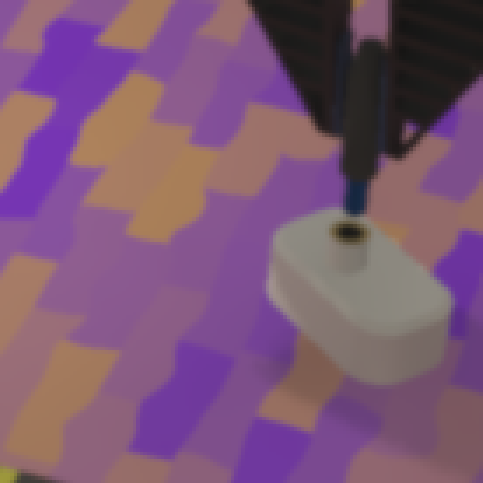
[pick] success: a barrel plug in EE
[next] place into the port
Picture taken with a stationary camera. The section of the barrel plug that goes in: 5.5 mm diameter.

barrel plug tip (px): (354,212)
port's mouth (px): (350,232)
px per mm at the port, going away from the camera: 2.7
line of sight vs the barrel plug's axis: 54.4°
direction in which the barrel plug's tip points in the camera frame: [0.02, 0.72, 0.69]
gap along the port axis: 4.9 mm
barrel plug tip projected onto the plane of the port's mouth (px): (352,230)

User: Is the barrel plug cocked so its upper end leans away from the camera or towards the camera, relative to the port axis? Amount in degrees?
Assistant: away, 0.6°

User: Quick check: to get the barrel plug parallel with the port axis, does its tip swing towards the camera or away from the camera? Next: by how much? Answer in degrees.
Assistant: away, 0.6°
